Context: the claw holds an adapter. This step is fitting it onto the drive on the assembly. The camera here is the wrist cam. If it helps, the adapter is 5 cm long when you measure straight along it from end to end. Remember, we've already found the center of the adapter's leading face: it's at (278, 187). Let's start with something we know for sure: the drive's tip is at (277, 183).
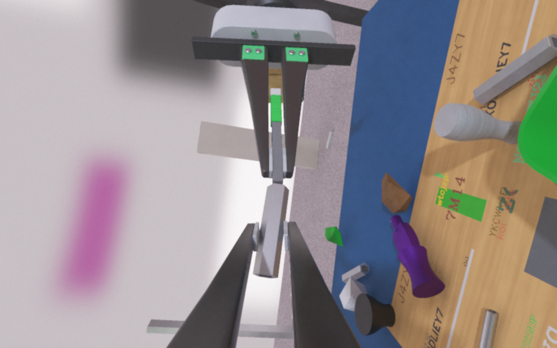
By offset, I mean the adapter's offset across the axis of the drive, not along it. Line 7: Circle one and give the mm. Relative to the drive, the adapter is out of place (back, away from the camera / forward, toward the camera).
Forward, toward the camera, 1.7 mm

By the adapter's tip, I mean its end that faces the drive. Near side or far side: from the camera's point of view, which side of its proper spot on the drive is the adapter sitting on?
Near side

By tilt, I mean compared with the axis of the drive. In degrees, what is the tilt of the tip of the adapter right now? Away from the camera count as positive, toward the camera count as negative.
-7°

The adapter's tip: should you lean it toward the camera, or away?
away

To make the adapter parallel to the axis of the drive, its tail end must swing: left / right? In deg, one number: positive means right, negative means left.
9

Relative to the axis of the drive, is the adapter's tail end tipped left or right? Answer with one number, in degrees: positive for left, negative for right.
9

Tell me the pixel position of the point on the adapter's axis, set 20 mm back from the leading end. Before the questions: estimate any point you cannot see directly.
(273, 220)

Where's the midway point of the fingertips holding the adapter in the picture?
(271, 228)

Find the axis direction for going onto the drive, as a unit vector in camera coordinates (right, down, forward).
[-0.02, -0.83, 0.56]

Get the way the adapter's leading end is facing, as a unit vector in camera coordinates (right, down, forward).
[0.13, -0.88, 0.46]

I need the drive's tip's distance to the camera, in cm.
18.3 cm

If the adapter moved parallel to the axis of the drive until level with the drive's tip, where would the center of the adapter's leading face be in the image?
(278, 182)
